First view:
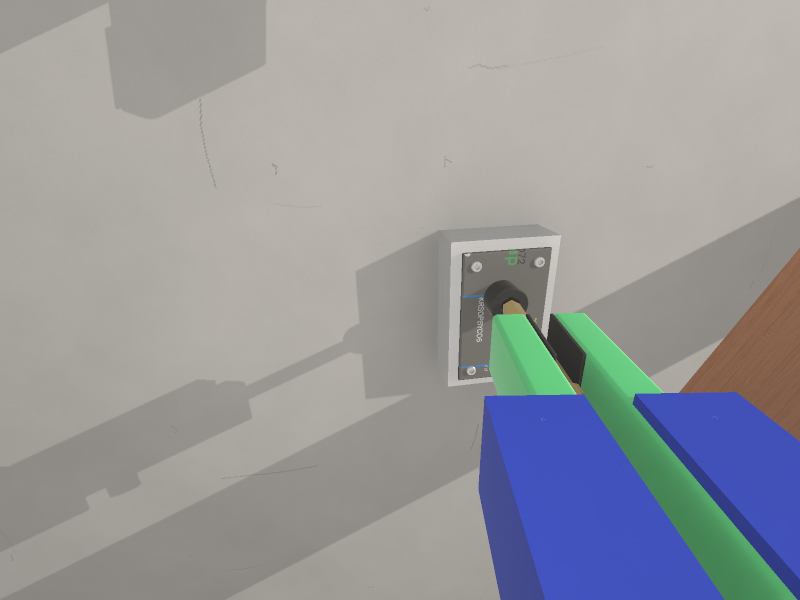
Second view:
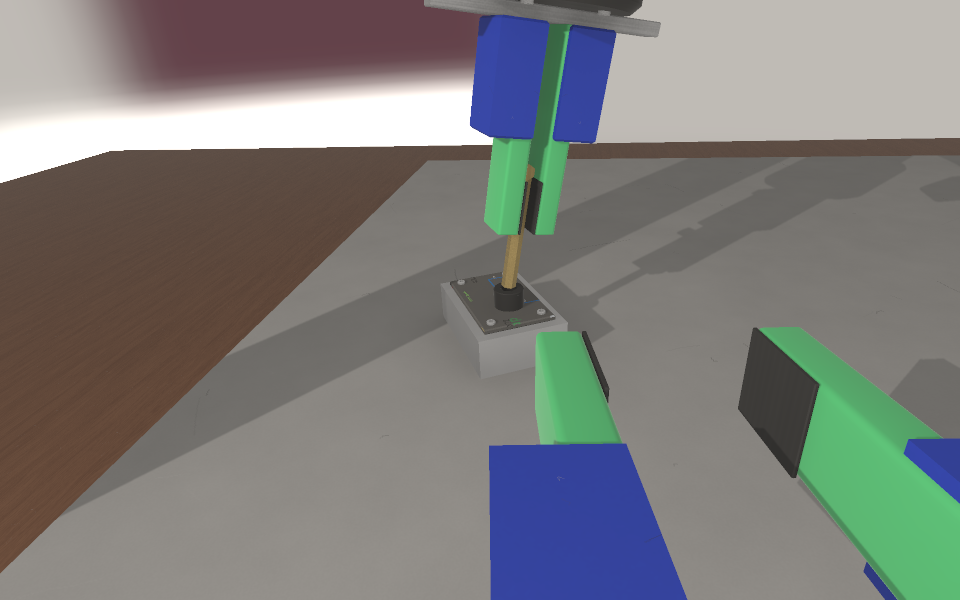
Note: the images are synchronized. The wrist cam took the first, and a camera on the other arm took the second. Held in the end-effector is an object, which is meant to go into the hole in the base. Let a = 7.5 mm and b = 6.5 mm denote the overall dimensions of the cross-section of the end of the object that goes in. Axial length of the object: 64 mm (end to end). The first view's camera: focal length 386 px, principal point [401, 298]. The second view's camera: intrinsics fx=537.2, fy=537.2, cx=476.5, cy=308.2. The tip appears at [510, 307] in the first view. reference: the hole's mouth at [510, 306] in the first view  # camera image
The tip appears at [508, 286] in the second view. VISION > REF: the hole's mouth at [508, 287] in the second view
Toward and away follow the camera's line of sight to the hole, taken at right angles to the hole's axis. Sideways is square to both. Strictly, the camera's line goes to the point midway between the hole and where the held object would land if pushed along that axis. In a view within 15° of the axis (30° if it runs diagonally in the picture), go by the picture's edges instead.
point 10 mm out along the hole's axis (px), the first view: [520, 317]
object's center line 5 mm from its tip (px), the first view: [514, 313]
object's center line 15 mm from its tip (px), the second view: [512, 259]
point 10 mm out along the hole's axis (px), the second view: [508, 270]
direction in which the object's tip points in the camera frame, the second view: [-0.10, 0.89, 0.43]
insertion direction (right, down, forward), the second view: [0.05, 0.88, 0.47]
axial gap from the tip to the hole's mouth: 0.6 mm
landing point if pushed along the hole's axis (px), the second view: [508, 287]
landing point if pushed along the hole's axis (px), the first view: [510, 307]

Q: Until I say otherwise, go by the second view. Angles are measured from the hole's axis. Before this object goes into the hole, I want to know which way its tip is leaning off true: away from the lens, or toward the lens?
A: Toward the lens

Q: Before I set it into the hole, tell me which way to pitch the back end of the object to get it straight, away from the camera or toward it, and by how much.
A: Toward the camera by 2.8°

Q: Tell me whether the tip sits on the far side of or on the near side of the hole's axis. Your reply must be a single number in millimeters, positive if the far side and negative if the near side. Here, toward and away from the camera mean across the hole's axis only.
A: 0.2
